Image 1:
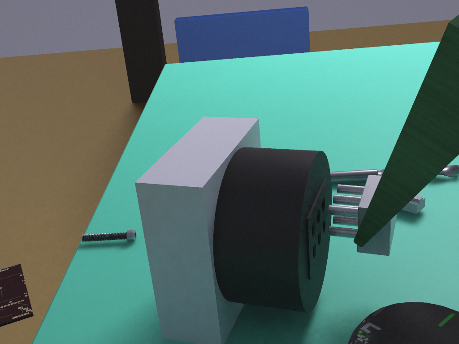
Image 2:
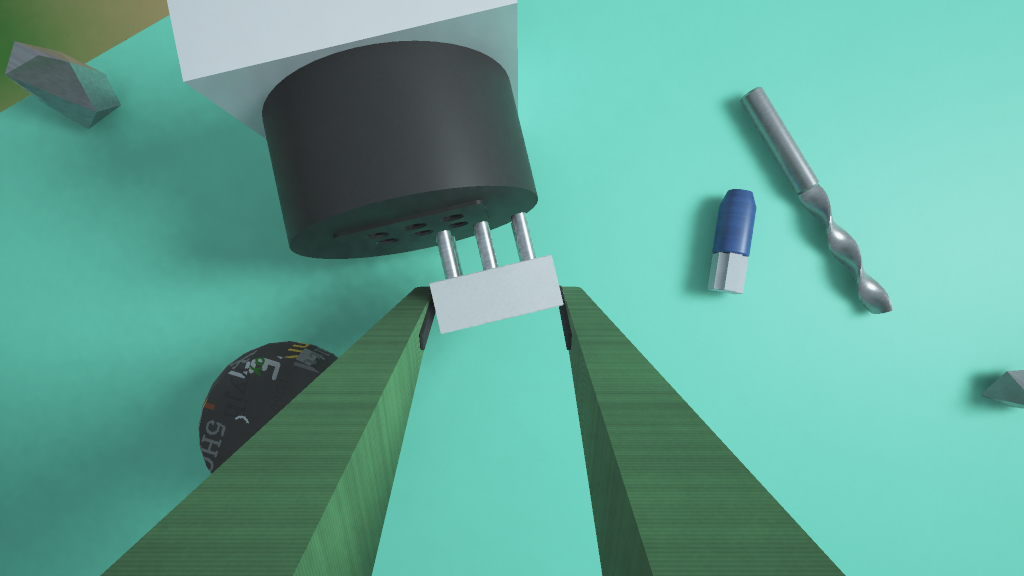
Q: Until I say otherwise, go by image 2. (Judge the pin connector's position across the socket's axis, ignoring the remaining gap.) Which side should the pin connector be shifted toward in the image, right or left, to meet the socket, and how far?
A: Left, 19.7 mm
